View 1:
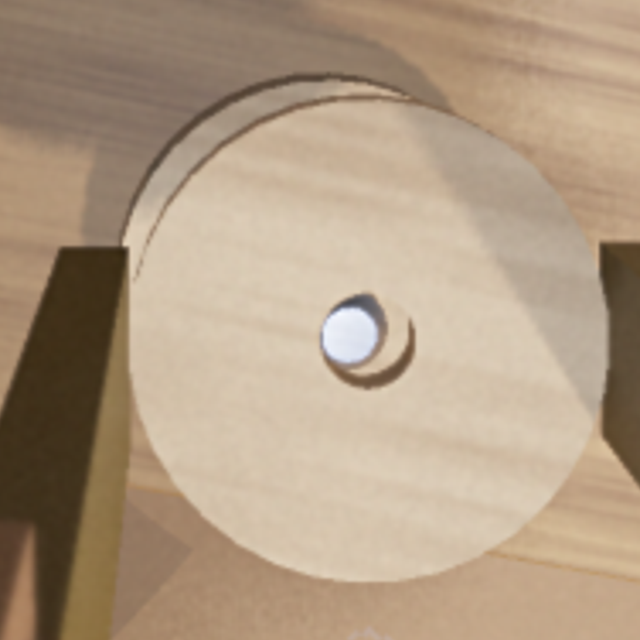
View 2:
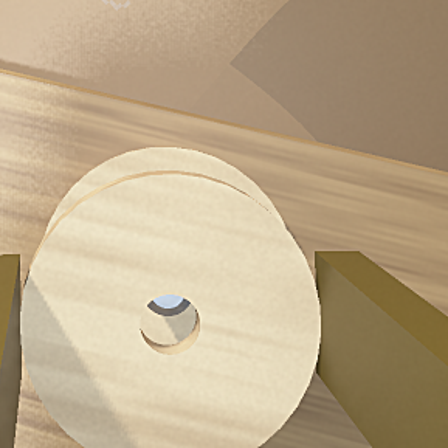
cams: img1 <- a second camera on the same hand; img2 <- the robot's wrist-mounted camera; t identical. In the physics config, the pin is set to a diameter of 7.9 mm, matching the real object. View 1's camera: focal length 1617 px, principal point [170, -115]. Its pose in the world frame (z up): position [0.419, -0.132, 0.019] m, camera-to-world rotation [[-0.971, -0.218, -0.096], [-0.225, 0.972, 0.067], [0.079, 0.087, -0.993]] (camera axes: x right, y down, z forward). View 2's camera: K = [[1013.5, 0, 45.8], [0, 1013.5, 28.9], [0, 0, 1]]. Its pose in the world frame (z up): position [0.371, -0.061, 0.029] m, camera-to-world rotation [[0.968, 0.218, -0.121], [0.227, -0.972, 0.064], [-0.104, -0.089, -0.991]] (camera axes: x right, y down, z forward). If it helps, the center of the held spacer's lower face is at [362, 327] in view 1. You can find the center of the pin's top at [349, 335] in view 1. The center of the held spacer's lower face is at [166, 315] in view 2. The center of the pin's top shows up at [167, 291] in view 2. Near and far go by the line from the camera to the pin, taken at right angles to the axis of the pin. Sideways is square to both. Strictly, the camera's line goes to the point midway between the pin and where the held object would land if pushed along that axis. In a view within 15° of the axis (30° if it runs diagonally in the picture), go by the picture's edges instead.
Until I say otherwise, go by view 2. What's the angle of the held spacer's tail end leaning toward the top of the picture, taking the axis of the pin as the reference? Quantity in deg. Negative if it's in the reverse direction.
-5

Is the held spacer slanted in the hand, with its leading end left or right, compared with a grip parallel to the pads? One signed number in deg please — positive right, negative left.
0

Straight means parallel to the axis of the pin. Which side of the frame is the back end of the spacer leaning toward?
Right

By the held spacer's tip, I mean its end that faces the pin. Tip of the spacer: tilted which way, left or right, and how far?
5° to the left

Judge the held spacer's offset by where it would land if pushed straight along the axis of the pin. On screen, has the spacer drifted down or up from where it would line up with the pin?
Down

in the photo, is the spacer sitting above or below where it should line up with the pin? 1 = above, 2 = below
2
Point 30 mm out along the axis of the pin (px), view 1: [425, 482]
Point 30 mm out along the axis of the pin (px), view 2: [171, 333]
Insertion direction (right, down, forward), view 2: [0.10, 0.09, 0.99]
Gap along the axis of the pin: 5.2 mm
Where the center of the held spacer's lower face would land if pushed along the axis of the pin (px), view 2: [166, 309]
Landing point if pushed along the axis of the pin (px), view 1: [351, 307]
